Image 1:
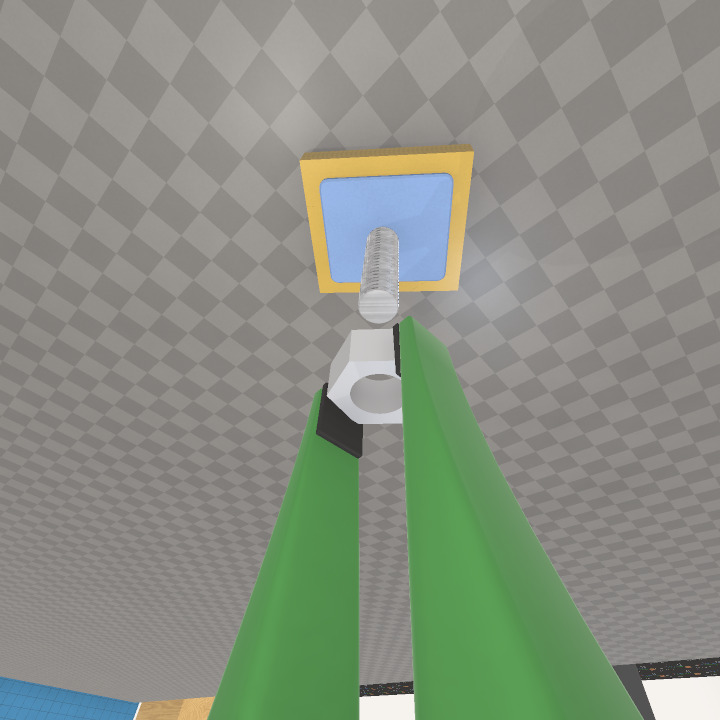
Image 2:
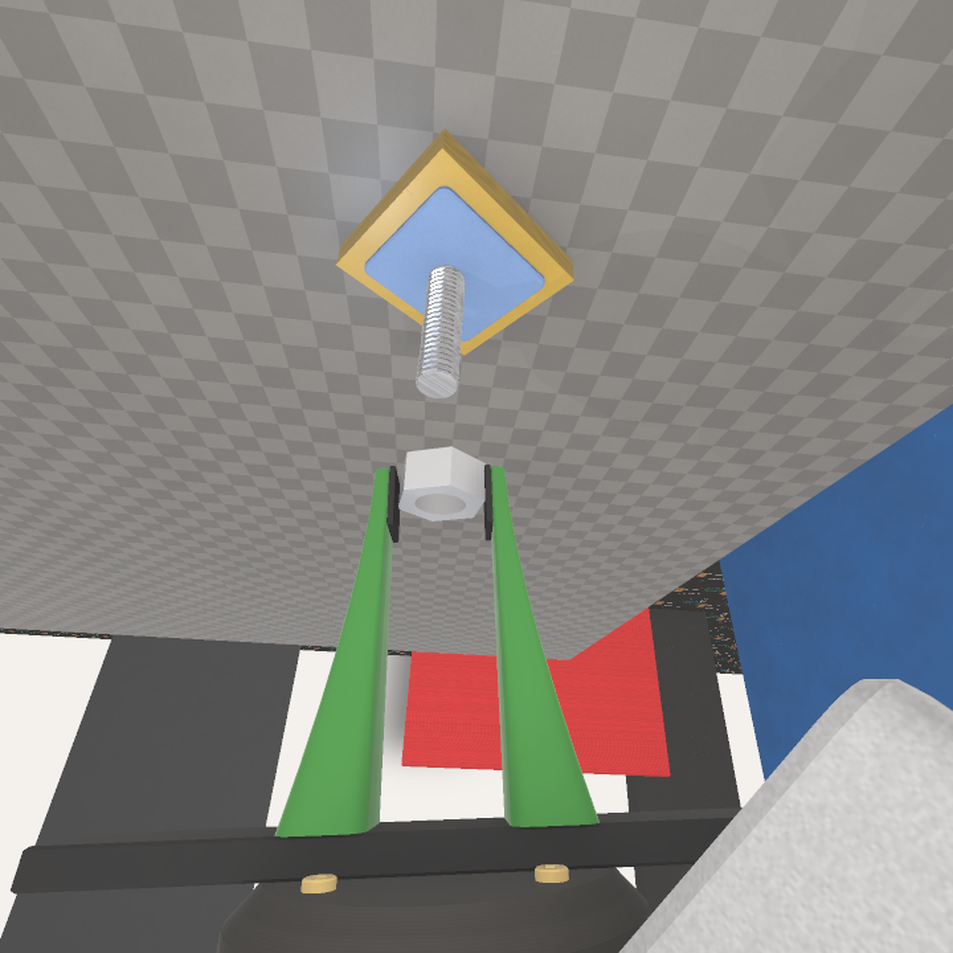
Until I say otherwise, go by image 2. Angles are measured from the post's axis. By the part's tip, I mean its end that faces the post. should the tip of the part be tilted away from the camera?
yes
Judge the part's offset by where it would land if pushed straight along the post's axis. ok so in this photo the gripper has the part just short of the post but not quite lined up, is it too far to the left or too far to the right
too far to the right
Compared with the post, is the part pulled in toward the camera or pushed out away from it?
Pulled in
